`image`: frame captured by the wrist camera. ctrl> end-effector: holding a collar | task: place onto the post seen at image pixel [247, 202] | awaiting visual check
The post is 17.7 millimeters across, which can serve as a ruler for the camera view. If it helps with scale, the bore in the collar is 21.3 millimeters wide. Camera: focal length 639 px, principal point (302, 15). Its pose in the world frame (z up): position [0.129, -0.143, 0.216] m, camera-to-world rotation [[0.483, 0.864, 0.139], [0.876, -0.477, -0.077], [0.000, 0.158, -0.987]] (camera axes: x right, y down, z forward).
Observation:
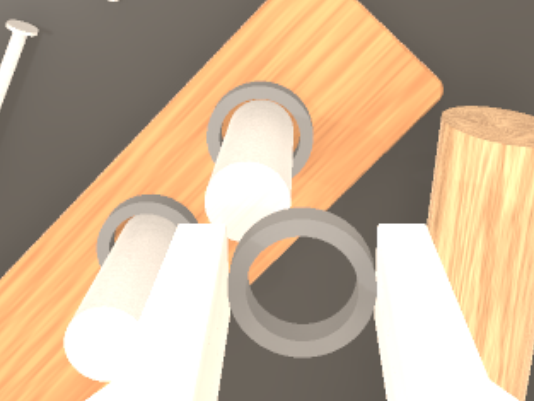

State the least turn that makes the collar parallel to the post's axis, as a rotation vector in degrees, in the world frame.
[-1, 1, 0]
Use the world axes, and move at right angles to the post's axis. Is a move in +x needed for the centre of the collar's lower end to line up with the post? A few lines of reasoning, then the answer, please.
Move right ≈ -12.2 mm, along [0.56, 0.83, 0.00]
Move away from the camera ≈ -10.3 mm, along [0.83, -0.56, 0.00]
x: -12.2 × 0.56 + -10.3 × 0.83 = -15.4 mm
Final answer: no
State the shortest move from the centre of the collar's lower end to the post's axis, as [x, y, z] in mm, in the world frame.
[-15.4, -4.3, 0.0]
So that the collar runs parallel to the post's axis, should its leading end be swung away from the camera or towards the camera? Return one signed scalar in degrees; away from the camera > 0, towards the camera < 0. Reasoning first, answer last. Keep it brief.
If it were straight, the collar would be seen about 31° from end-on
It's seen about 31° from end-on
Its back end leans 31 - 31 = 0°
Final answer: 0
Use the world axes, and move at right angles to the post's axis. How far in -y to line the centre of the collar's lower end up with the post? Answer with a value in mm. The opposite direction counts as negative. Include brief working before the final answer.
Move right ≈ -12.2 mm, along [0.56, 0.83, 0.00]
Move away from the camera ≈ -10.3 mm, along [0.83, -0.56, 0.00]
y: -12.2 × 0.83 + -10.3 × -0.56 = -4.4 mm
Final answer: 4.4
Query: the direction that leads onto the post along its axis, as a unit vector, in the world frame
[0.00, 0.00, -1.00]
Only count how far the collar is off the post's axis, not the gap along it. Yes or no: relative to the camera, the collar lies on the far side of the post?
Yes
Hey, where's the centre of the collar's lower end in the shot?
(302, 274)
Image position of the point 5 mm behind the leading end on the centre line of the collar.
(302, 289)
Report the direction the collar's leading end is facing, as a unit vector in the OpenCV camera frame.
[0.02, -0.15, 0.99]
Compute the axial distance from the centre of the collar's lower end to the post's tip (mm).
7.5
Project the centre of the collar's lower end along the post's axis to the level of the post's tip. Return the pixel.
(302, 254)
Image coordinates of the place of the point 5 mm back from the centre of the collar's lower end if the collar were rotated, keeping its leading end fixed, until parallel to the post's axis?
(302, 289)
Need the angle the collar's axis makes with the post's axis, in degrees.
1
